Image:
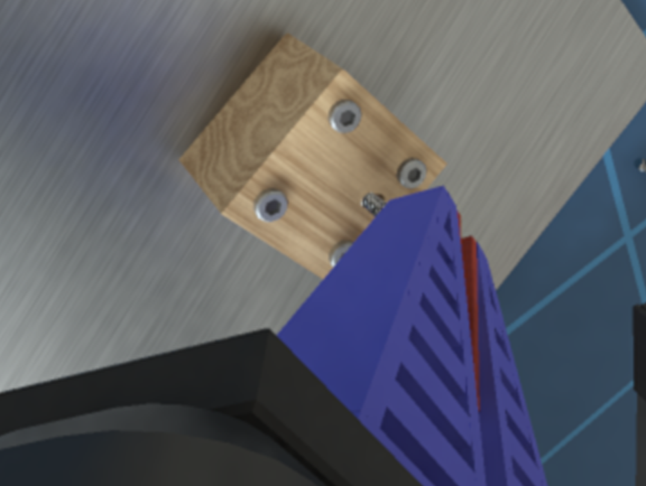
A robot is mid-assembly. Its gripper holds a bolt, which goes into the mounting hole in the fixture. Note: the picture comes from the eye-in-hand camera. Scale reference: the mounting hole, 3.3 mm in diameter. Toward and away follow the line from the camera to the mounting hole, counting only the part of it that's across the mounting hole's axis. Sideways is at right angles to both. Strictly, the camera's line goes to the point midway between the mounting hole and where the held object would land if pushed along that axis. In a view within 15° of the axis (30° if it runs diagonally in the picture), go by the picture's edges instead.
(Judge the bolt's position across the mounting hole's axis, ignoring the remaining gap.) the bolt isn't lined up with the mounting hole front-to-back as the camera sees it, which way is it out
forward, toward the camera
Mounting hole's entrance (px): [377, 202]
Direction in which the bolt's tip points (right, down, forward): [-0.59, -0.39, 0.70]
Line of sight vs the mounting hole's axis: 38°
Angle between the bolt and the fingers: 39°
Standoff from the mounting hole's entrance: 3 mm
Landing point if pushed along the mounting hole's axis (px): [361, 193]
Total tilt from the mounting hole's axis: 4°
